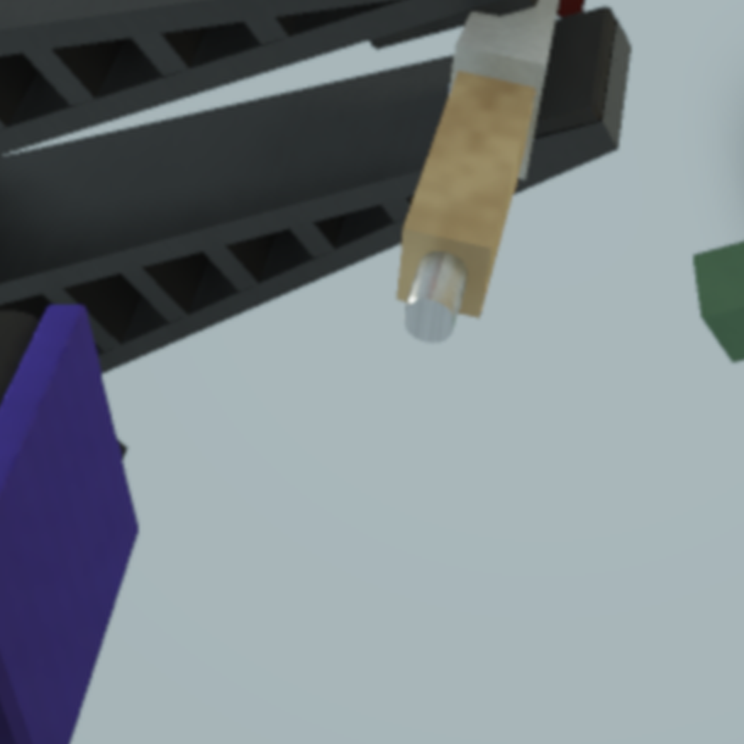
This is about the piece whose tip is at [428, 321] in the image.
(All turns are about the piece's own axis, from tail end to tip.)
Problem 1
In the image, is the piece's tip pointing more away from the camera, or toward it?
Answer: toward

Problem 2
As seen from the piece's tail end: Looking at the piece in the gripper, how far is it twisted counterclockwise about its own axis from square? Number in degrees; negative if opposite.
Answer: 32
